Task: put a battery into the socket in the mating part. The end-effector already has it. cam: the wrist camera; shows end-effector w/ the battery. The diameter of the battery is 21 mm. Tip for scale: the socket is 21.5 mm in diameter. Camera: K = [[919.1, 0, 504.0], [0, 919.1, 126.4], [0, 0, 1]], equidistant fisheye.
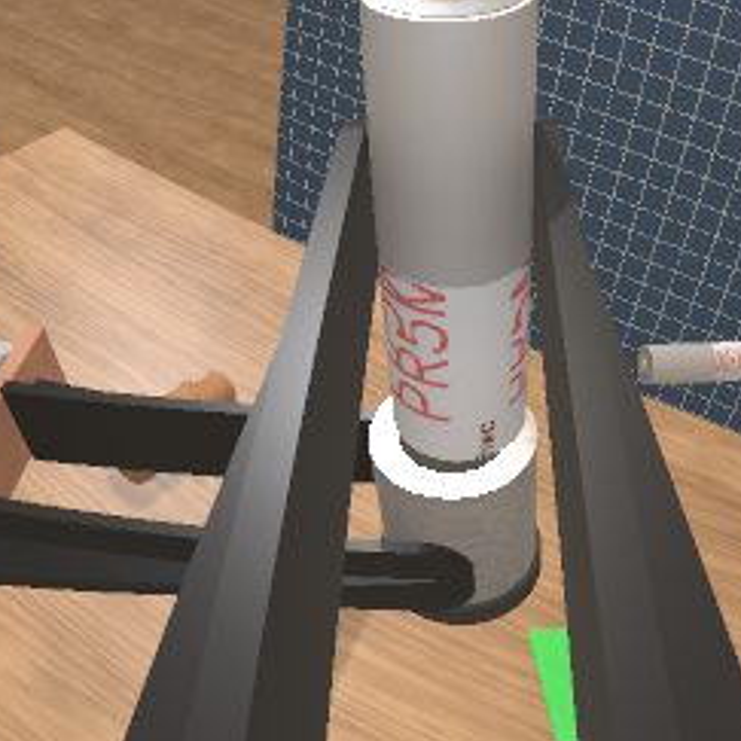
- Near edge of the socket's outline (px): (455, 473)
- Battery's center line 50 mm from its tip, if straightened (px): (445, 133)
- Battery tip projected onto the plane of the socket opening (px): (466, 526)
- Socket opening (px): (452, 433)
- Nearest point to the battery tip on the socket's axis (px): (445, 319)
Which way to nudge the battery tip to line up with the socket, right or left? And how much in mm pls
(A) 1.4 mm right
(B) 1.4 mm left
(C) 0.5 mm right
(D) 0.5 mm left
B
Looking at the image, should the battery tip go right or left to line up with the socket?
Left
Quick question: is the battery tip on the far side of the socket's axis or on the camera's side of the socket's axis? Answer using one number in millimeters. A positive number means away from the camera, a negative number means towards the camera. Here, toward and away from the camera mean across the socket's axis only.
-23.6
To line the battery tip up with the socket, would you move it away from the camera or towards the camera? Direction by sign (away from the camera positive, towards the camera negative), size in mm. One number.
23.6
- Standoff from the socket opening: 29.8 mm
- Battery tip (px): (459, 413)
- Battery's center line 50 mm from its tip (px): (451, 136)
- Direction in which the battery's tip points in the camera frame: [-0.01, 0.88, 0.48]
